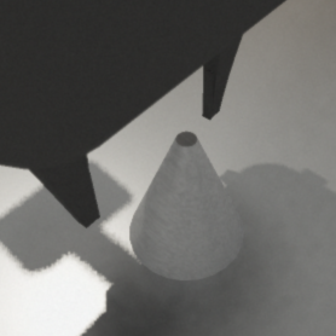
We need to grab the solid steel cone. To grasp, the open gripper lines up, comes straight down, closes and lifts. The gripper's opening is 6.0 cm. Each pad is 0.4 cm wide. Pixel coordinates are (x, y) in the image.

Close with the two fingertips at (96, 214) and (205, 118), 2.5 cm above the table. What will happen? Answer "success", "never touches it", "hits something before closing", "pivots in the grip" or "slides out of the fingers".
never touches it
